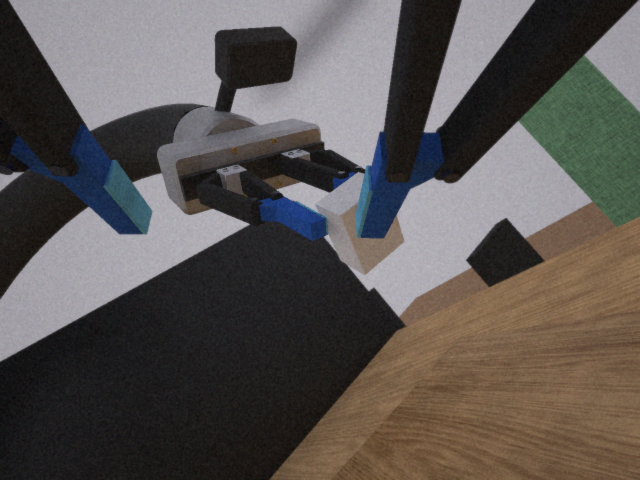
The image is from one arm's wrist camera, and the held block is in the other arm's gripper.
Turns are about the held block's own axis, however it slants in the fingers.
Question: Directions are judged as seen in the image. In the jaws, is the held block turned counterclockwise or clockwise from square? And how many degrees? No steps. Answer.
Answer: Counterclockwise, 18°
